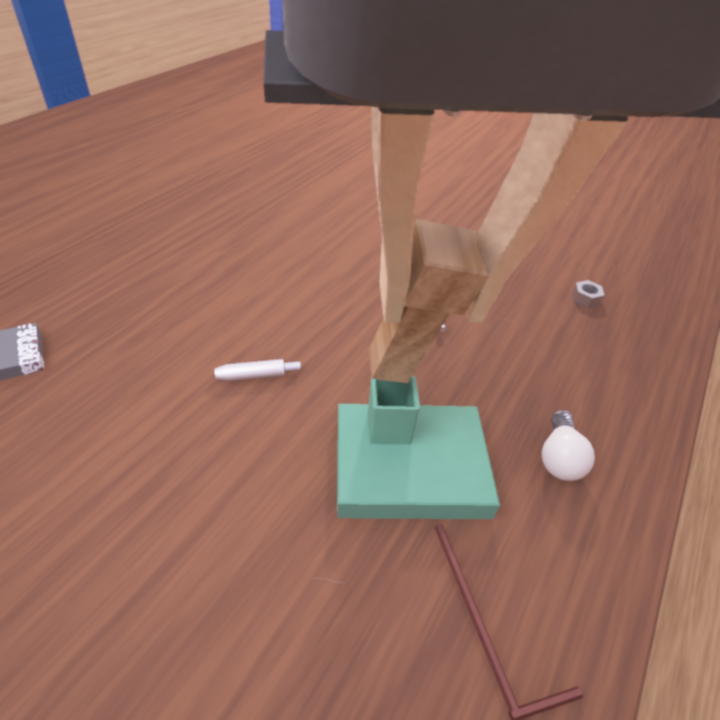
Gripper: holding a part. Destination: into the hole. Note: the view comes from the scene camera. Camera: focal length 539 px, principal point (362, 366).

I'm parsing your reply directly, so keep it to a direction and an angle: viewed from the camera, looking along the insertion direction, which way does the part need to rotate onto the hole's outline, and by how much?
clockwise 3°

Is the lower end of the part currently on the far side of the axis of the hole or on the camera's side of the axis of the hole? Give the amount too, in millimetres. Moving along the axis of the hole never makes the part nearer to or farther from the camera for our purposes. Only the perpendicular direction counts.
Far side, 2.9 mm

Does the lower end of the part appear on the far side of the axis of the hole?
Yes

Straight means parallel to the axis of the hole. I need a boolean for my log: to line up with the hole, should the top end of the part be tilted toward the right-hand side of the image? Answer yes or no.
no

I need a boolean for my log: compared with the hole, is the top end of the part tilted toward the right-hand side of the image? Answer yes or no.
yes

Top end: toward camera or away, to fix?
away

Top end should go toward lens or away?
away

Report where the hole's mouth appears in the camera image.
(395, 391)

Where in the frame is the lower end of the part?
(388, 365)

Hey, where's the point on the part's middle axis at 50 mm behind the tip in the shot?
(425, 296)

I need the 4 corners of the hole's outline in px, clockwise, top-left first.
(375, 377), (411, 378), (415, 405), (377, 405)

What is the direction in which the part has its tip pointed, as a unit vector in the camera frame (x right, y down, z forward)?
[-0.28, 0.58, 0.76]

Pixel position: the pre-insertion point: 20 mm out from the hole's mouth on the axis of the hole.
(399, 364)

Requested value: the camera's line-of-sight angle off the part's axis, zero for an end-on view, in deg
41 degrees

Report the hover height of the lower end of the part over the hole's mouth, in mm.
15.0 mm

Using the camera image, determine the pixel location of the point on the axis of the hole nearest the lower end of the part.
(398, 371)
